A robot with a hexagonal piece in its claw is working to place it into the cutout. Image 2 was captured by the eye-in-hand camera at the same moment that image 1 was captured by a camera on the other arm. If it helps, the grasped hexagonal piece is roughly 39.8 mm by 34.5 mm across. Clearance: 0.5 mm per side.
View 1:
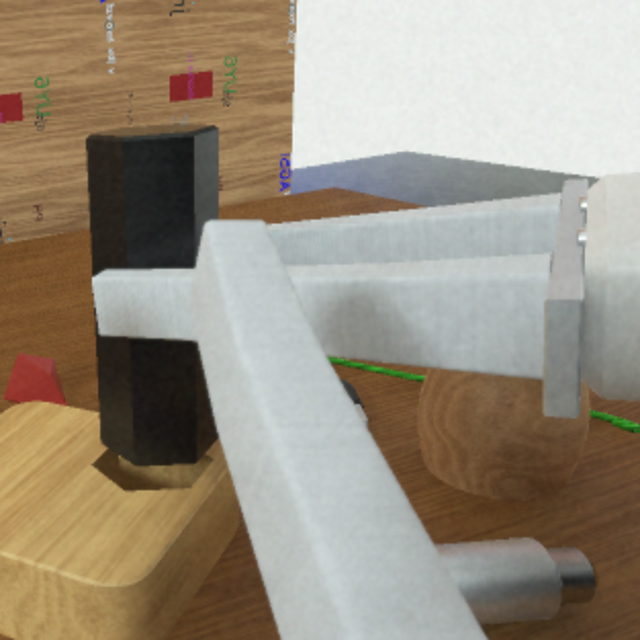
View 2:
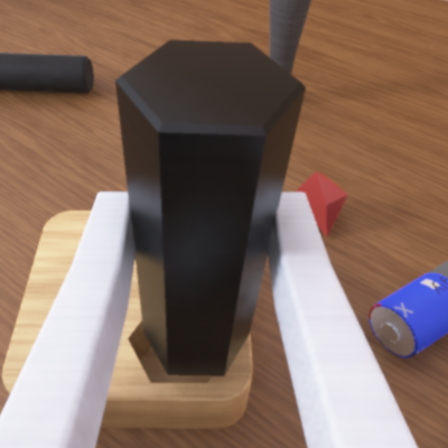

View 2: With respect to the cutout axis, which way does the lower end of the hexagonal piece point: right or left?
Left
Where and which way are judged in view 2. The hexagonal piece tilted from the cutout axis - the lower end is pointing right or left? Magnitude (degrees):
2° left
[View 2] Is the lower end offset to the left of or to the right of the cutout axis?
Right
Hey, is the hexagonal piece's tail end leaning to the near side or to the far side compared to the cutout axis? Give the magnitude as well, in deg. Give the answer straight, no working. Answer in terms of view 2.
1° to the far side
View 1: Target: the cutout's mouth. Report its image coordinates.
(152, 461)
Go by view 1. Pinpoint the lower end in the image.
(159, 443)
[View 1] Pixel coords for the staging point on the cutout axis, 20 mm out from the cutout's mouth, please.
(150, 408)
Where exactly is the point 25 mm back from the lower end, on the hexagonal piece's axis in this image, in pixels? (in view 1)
(158, 374)
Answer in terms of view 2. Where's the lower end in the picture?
(196, 334)
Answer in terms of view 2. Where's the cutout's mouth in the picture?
(180, 339)
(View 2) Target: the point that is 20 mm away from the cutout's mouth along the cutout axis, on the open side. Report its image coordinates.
(178, 311)
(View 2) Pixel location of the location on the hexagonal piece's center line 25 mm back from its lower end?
(198, 296)
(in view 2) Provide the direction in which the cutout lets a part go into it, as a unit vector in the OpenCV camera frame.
[0.00, 0.62, 0.78]
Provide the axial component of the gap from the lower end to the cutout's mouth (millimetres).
4
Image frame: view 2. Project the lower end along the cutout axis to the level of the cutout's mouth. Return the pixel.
(196, 339)
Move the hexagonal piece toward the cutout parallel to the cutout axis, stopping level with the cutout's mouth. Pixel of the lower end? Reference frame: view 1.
(160, 454)
